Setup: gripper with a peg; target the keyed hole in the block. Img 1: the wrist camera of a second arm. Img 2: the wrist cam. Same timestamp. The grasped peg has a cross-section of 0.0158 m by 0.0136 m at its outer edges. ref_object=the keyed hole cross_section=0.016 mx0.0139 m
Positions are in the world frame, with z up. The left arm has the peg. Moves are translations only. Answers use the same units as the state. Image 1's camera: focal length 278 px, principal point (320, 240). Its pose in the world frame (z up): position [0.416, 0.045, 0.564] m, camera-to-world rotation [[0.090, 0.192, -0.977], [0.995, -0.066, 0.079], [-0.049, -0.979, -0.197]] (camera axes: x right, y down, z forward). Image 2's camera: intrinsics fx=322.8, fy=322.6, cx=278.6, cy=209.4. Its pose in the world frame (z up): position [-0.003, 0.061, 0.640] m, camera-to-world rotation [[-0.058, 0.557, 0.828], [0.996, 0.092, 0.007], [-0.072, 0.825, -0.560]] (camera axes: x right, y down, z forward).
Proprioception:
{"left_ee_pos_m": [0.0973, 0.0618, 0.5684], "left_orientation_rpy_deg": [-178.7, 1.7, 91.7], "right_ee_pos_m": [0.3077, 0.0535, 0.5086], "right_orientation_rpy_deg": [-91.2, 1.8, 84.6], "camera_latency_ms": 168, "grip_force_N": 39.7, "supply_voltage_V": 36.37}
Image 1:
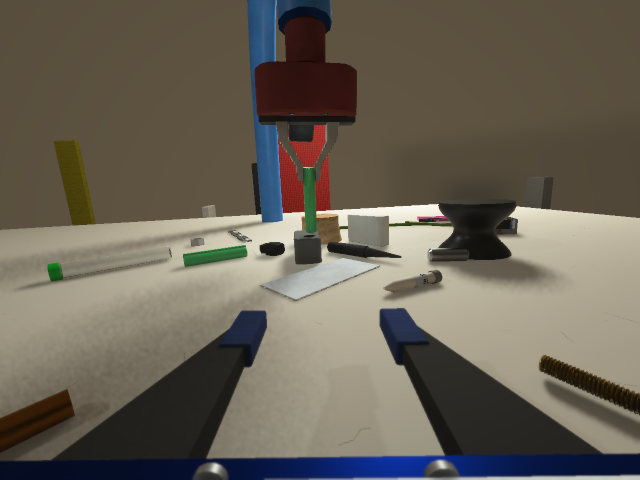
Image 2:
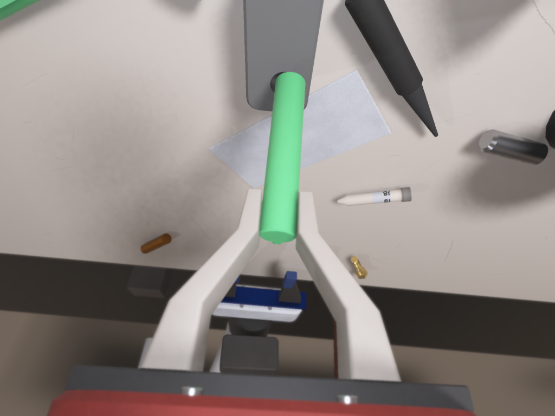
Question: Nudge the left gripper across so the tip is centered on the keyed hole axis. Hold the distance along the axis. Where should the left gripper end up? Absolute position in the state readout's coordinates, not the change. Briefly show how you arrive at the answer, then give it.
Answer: Now at [0.0973, 0.0618, 0.5684]
Move by [0.0047, -0.0026, 0.0000]
x: 0.0973 + 0.0047 = 0.1020
y: 0.0618 - 0.0026 = 0.0592
z: 0.5684 + 0.0000 = 0.5684
Final answer: [0.1020, 0.0592, 0.5684]
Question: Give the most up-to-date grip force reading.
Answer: 39.7 N
